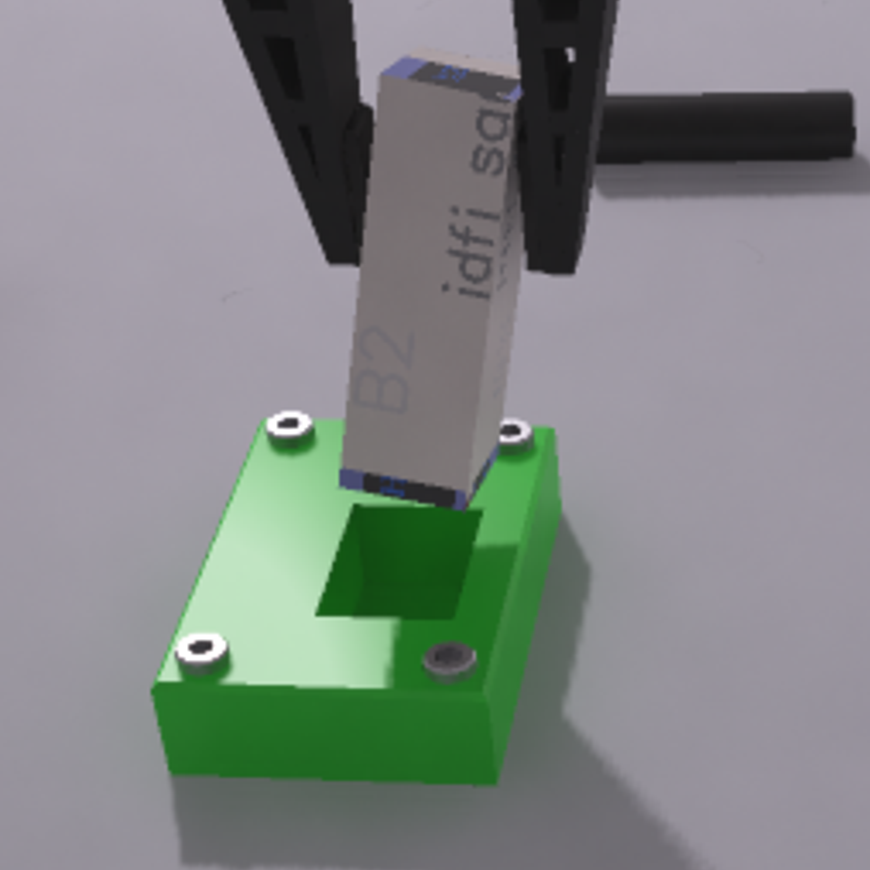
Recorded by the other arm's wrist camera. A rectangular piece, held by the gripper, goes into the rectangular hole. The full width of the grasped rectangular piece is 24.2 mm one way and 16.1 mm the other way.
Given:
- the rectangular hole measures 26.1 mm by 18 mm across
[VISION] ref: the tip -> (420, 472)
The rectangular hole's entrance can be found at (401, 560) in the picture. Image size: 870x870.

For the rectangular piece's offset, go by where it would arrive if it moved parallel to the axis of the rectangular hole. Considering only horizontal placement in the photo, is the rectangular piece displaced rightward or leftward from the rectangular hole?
It's displaced rightward.
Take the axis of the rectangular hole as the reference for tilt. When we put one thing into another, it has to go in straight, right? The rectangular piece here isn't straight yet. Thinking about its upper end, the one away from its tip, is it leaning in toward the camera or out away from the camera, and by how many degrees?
Out away from the camera, 13.4 degrees.
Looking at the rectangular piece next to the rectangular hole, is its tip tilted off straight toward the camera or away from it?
Its tip is tilted off toward the camera.
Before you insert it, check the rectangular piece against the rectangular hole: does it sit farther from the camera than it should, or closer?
Farther
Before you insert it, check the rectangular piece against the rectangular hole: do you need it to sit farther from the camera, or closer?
Closer
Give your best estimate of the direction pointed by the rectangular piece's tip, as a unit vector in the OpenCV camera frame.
[-0.19, 0.88, 0.43]
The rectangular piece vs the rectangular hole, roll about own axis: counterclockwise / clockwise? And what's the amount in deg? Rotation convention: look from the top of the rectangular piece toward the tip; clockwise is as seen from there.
clockwise, 1.4°
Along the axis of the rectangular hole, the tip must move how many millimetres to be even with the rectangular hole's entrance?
12.2 mm
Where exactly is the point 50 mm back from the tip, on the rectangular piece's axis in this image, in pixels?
(465, 80)
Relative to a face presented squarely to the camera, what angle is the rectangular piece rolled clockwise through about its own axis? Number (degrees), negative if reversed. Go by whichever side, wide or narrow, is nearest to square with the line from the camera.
+9.1
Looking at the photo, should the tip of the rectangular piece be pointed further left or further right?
It should be pointed further right.
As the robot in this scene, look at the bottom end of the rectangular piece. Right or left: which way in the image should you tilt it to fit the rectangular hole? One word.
right
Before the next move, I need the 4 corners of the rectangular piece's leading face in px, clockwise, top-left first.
(378, 434), (497, 457), (465, 511), (338, 487)
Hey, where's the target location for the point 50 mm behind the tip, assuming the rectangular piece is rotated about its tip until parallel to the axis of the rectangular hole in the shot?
(374, 107)
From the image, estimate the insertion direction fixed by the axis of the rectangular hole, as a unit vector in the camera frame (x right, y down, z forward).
[-0.02, 0.74, 0.67]
